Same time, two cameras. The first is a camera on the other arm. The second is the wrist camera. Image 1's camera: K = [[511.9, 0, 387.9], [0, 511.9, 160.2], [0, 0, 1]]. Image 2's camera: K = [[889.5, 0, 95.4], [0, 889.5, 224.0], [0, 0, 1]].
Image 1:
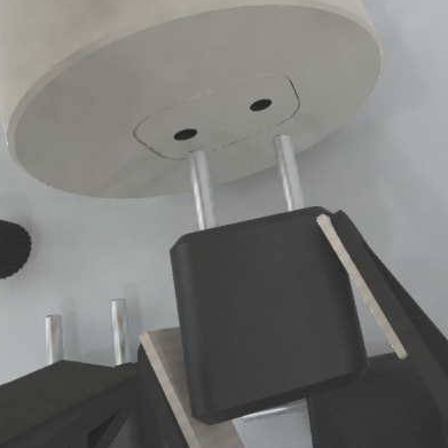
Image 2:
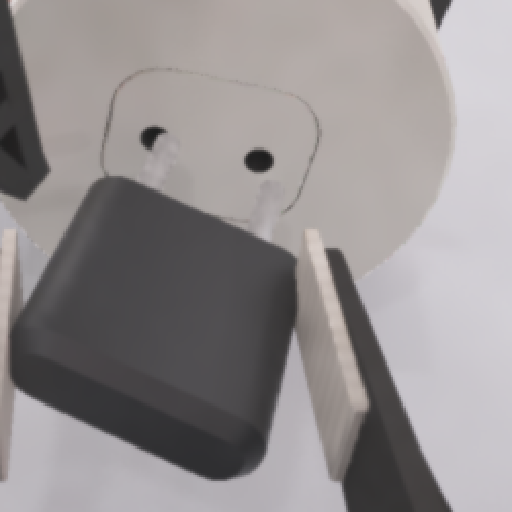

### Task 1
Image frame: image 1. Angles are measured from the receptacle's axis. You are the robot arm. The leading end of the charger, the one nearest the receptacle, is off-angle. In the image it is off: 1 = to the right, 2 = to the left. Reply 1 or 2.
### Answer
1
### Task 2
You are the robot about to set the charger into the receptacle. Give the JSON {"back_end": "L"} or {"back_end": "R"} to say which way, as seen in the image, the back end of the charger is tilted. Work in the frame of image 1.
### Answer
{"back_end": "L"}
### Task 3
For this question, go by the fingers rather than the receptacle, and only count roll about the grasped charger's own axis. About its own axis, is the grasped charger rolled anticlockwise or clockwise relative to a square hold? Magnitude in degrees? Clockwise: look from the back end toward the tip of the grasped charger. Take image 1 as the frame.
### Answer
17° clockwise
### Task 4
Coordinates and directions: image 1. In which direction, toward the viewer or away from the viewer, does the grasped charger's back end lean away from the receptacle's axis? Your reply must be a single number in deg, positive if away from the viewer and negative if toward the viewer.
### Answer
2
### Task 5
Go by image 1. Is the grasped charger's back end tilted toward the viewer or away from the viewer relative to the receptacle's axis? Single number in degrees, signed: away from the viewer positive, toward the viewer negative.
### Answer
2
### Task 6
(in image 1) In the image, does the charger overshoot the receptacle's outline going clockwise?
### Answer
Yes.
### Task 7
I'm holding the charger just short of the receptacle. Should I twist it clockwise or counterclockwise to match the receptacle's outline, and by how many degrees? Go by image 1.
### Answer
Counterclockwise, 9 degrees.
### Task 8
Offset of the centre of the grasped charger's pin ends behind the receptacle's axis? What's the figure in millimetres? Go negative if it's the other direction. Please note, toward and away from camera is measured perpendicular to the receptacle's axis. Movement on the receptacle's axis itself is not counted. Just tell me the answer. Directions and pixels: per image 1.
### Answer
-4.0
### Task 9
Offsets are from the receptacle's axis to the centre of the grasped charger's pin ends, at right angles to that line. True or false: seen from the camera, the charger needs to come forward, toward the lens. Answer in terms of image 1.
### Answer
False
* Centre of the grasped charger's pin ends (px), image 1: (239, 144)
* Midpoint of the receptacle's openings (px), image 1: (223, 119)
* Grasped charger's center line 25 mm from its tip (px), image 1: (259, 251)
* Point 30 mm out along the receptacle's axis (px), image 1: (265, 233)
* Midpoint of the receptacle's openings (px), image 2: (207, 149)
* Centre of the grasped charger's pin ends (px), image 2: (220, 165)
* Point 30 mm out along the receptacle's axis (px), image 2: (194, 261)
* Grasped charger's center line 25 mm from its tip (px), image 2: (184, 260)
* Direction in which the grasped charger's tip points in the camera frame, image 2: [0.31, -0.61, 0.73]
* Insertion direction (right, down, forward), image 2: [0.16, -0.64, 0.75]
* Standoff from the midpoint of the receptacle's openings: 9.2 mm
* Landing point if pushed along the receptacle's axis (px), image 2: (223, 135)
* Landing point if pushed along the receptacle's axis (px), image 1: (226, 110)
